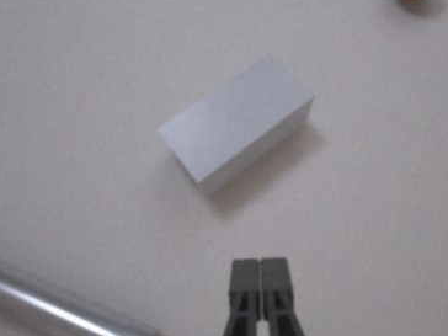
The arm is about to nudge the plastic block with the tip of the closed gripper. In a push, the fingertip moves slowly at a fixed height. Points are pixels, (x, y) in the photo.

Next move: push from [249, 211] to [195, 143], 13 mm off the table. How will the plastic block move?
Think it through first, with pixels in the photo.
In the photo, it goes mostly up.
The center of mass is at [238, 124]. Projected to the push's height, it's at [239, 128].
The push's line passes left of the center of mass.
Pushing up, left of the center of mass, turns it clockwise.
Answer: It slides, and turns clockwise by about 35° (seen from above).
